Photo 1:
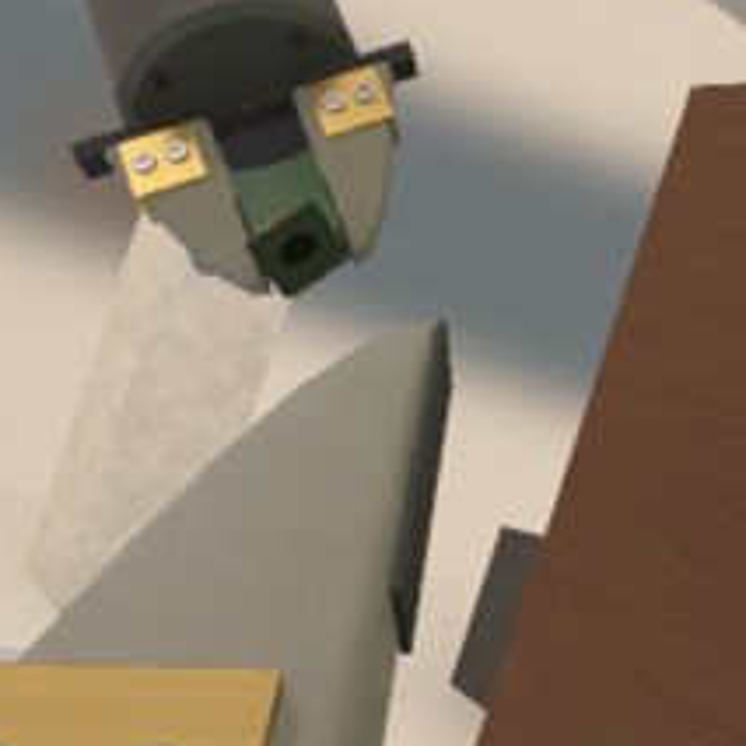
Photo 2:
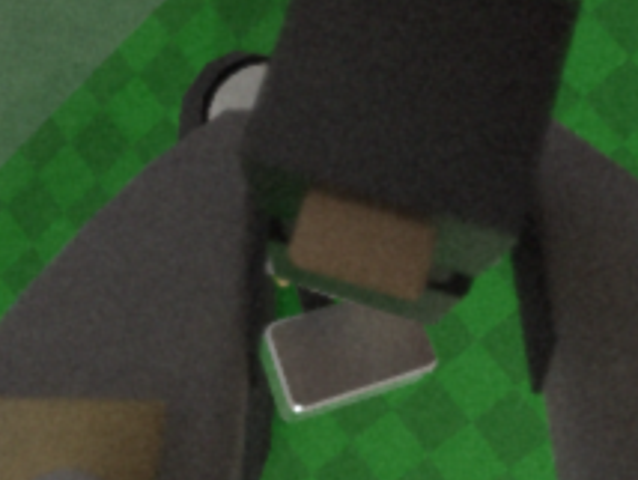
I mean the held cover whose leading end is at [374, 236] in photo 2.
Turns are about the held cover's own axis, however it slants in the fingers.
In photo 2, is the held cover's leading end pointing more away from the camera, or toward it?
away
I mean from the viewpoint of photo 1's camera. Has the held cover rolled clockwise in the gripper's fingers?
no
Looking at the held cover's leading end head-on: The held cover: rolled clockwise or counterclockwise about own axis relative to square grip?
counterclockwise
